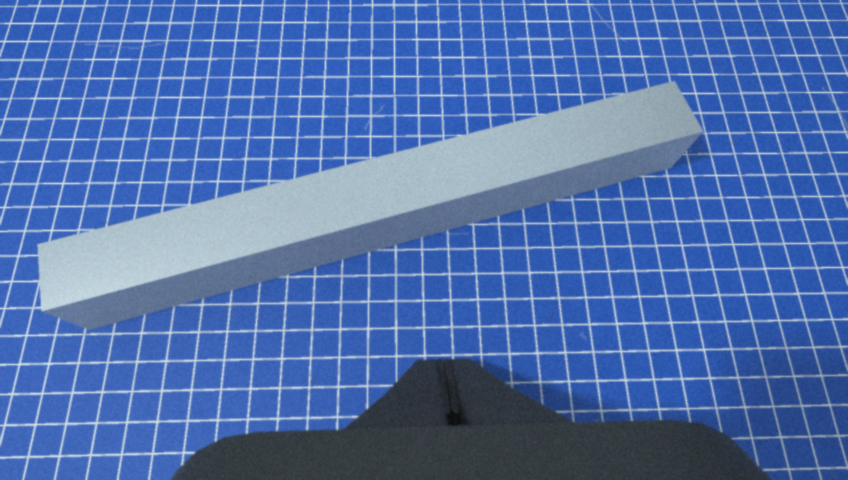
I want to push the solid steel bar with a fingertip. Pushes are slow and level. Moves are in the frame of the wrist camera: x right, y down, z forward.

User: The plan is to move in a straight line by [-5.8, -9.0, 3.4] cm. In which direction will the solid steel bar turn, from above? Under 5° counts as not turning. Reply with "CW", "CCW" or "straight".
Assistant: CW
